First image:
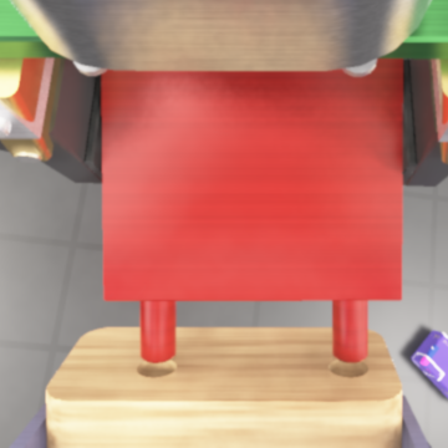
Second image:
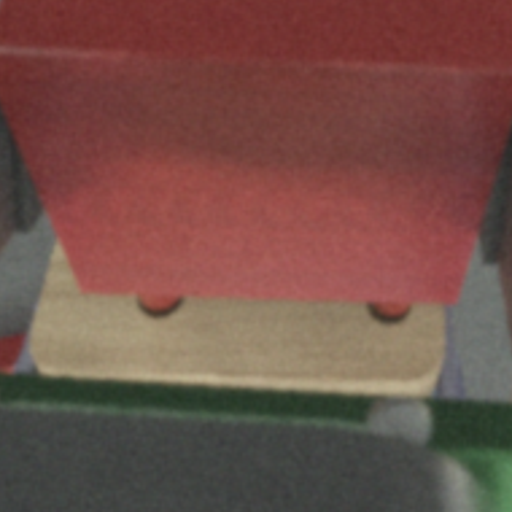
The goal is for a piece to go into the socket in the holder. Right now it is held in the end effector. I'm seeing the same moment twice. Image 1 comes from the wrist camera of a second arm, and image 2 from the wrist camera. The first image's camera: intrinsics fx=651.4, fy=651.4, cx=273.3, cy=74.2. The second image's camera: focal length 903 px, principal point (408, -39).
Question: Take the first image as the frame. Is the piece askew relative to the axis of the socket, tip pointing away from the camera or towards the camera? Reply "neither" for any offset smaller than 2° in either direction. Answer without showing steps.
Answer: neither

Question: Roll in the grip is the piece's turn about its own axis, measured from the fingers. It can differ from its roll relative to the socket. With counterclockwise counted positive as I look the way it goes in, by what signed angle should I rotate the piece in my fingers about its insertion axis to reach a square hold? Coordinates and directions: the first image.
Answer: -2.1°

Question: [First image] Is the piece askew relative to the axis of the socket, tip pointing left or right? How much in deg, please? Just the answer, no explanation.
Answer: right, 0.1°

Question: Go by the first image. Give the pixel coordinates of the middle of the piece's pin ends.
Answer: (254, 355)

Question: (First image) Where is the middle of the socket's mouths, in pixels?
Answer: (252, 367)

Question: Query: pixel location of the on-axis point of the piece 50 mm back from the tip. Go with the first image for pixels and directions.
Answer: (253, 126)

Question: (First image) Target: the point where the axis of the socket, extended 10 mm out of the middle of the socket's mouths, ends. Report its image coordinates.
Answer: (252, 322)

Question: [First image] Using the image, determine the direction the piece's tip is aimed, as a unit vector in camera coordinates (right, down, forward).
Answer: [0.00, 1.00, 0.04]

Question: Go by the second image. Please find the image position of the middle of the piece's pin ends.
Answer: (277, 292)

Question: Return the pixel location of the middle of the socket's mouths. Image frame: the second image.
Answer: (276, 298)

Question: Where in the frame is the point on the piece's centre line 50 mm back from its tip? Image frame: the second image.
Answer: (270, 143)

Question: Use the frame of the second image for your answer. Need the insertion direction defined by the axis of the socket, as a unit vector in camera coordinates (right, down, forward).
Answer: [-0.09, 0.69, 0.71]

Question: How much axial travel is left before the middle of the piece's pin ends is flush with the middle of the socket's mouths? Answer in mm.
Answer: 3 mm

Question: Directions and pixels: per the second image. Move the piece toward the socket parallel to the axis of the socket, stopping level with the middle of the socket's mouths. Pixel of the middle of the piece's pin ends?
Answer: (278, 298)

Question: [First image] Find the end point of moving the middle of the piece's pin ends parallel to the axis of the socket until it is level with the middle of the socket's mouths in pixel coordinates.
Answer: (254, 367)

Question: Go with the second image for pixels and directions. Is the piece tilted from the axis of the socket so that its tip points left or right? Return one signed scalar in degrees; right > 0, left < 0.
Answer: +0.2

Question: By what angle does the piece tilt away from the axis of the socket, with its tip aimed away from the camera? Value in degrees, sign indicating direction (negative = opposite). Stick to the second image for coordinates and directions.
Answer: +0.7
